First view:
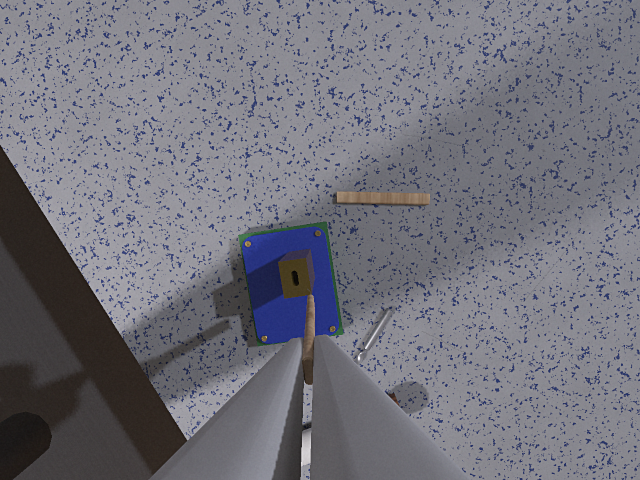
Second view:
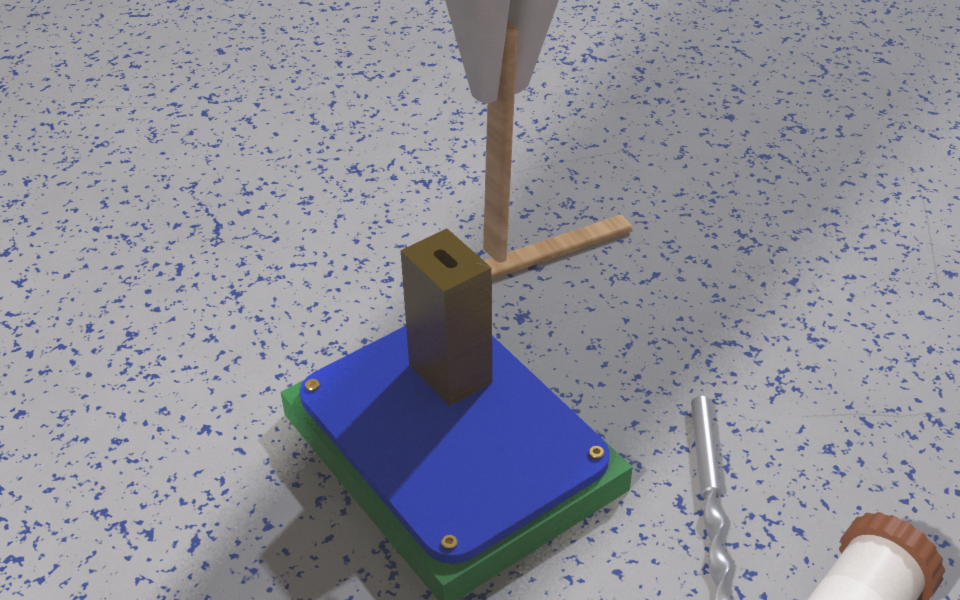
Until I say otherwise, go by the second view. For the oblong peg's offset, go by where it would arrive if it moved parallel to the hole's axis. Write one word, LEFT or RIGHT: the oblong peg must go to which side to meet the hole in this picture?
LEFT
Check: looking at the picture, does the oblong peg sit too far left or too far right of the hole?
Too far right
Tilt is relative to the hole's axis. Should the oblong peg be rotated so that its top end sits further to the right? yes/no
no
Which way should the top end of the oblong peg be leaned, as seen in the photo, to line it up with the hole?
Left
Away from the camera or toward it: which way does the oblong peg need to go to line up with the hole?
away
